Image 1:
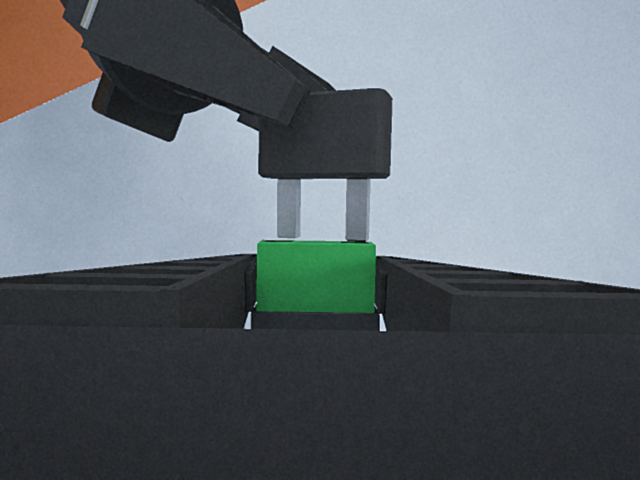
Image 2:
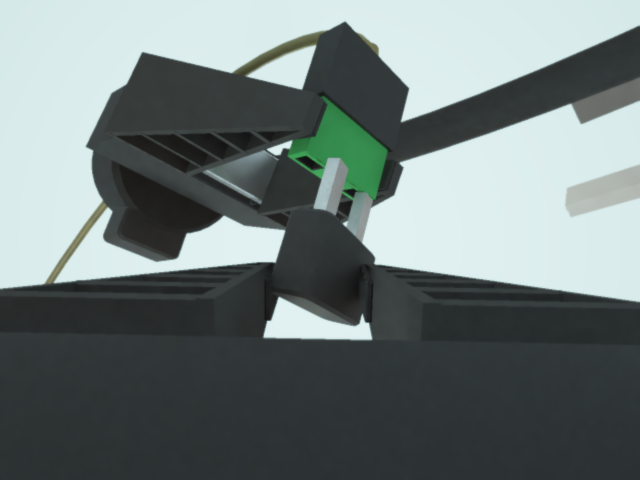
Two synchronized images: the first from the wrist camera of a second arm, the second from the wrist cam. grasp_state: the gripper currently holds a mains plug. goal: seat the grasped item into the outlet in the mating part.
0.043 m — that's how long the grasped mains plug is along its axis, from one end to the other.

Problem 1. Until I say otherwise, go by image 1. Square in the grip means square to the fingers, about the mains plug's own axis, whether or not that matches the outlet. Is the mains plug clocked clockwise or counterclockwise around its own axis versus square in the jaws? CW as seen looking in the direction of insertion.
Counterclockwise

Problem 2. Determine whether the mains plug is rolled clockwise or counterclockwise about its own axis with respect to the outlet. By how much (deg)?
19° clockwise

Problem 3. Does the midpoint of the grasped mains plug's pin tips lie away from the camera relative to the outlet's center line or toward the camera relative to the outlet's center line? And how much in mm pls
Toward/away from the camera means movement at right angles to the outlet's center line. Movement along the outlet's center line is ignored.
7 mm away

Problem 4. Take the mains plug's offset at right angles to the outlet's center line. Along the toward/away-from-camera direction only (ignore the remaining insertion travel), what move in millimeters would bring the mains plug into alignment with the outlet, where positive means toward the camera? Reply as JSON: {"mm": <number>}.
{"mm": 7}
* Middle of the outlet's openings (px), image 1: (316, 241)
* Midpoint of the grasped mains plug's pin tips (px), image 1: (322, 239)
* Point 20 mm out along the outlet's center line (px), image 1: (317, 171)
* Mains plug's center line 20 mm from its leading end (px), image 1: (323, 173)
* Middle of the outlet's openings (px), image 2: (333, 179)
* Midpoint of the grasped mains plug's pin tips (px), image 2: (352, 179)
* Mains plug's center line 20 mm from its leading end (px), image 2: (336, 238)
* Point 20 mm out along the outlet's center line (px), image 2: (317, 236)
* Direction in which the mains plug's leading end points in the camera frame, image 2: [0.26, -0.93, 0.26]
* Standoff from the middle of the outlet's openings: 0 mm
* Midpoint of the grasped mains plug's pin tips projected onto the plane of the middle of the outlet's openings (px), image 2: (352, 179)
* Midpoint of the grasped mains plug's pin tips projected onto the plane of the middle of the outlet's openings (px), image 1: (322, 239)

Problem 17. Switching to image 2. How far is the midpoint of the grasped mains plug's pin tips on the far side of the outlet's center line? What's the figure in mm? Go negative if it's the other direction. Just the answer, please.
-4

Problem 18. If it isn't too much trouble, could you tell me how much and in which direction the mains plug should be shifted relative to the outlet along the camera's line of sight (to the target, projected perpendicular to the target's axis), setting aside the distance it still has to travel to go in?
4 mm away from the camera
